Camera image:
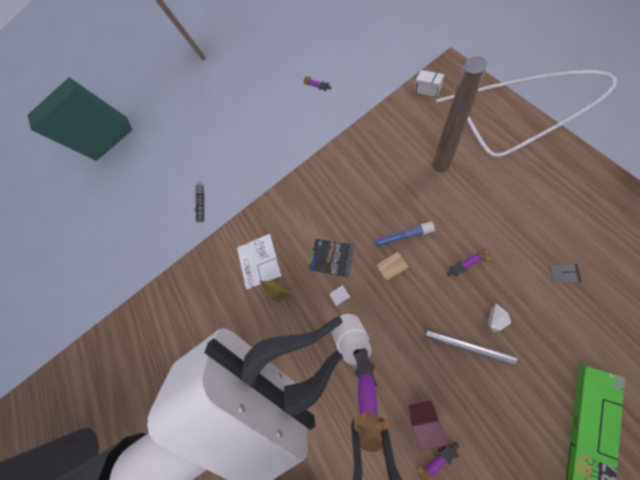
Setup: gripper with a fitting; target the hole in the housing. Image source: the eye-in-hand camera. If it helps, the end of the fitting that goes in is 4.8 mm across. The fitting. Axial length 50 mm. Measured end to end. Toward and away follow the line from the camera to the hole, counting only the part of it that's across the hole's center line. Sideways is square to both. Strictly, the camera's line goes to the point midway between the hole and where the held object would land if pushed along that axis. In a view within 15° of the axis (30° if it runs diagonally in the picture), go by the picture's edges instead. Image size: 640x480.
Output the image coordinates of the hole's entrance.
[357, 352]
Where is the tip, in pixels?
[363, 351]
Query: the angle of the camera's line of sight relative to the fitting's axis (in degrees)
44°
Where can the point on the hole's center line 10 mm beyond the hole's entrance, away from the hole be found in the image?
[363, 366]
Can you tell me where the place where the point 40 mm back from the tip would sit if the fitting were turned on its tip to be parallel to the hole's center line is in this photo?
[395, 417]
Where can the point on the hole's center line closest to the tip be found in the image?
[357, 353]
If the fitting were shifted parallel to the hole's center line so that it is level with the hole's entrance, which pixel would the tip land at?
[363, 350]
